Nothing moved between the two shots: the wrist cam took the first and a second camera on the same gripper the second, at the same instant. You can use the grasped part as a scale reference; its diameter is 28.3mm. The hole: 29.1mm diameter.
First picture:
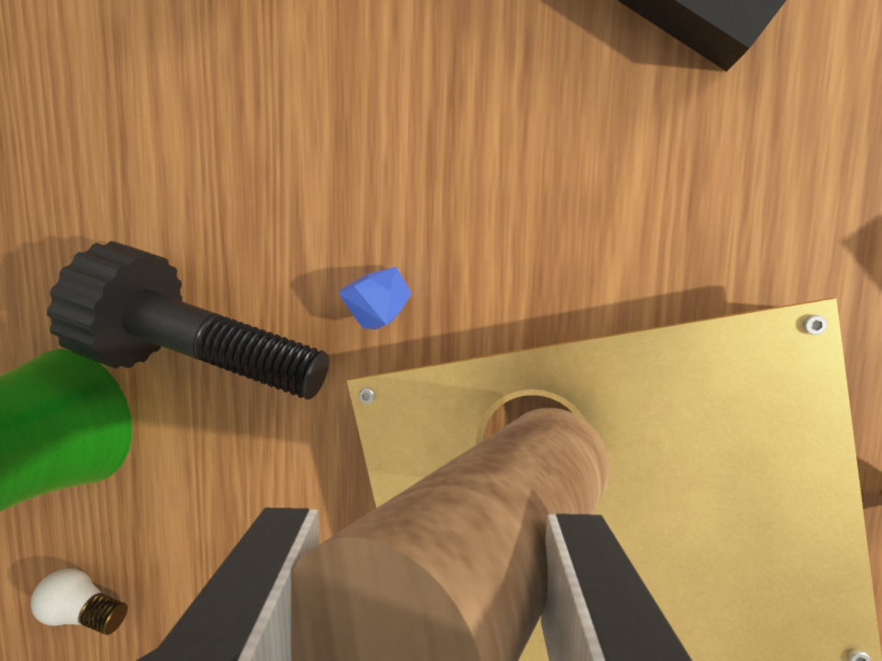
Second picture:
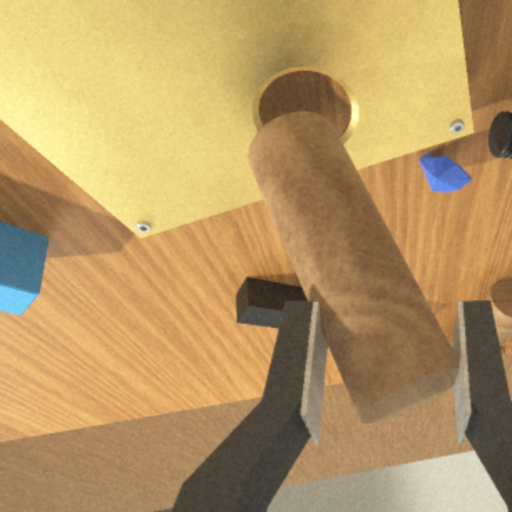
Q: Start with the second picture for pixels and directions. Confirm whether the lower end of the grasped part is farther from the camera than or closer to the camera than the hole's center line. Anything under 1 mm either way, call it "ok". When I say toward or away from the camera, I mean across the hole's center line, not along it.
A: Farther
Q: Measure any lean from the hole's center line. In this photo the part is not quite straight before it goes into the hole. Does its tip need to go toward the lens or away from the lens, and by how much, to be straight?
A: Away from the lens, 4°
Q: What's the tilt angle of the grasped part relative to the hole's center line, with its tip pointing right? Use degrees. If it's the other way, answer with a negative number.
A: -15
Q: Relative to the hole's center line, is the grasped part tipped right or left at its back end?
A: Right
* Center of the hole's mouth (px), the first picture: (533, 445)
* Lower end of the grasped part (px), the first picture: (552, 462)
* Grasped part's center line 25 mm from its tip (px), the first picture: (524, 493)
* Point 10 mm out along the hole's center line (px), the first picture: (532, 459)
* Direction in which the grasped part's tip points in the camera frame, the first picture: [0.44, -0.05, 0.90]
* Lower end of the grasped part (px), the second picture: (294, 150)
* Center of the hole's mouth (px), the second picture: (306, 116)
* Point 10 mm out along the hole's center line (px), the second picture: (309, 138)
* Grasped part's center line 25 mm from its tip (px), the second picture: (324, 213)
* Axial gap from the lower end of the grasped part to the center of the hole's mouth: 13 mm
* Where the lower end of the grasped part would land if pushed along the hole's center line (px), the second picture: (290, 121)
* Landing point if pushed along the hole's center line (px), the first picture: (553, 443)
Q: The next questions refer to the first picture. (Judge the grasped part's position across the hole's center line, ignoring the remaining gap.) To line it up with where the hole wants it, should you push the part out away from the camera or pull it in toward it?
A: Push out
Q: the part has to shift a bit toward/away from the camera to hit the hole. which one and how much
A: away, 1 mm
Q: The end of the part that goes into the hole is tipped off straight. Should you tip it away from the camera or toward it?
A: toward
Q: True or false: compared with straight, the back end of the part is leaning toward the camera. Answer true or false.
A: true
